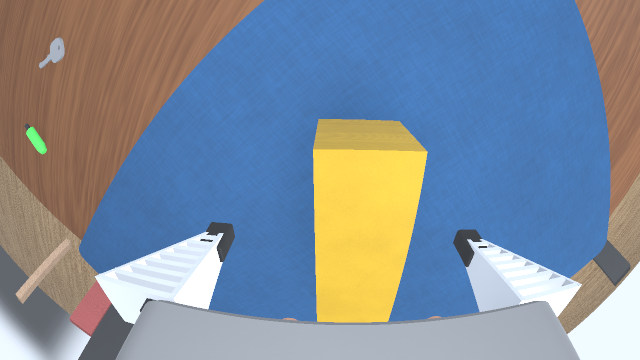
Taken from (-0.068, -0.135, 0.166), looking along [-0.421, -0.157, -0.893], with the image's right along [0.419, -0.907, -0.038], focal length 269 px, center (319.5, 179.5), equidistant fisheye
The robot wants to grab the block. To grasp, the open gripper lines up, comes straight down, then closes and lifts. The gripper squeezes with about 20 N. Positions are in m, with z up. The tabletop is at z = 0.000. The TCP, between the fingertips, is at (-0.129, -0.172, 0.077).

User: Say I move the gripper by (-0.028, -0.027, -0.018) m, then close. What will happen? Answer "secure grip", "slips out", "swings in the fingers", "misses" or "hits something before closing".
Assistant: misses

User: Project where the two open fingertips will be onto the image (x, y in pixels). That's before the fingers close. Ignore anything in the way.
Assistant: (276, 263) and (445, 264)

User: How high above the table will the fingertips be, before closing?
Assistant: 0.059 m
